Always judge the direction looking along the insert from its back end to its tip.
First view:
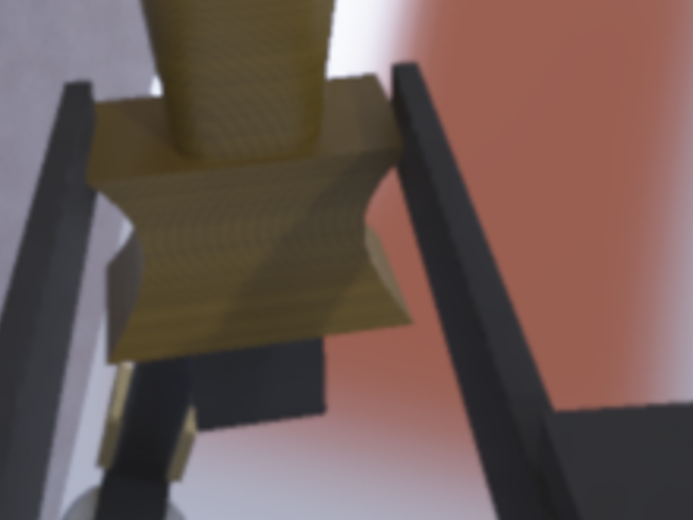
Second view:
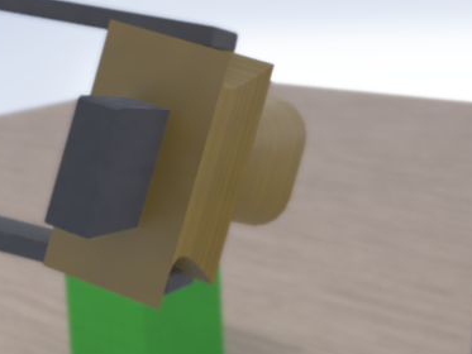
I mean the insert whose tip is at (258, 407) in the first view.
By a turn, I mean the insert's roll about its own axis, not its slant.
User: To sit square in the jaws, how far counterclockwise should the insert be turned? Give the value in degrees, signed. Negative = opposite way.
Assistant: -6
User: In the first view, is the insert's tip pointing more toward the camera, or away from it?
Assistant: Away
